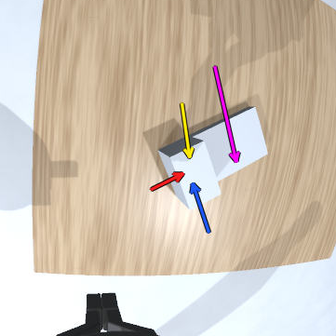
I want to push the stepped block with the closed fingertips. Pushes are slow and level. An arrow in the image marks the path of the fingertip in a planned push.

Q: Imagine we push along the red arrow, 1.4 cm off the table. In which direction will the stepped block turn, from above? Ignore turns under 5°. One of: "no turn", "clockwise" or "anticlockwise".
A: no turn
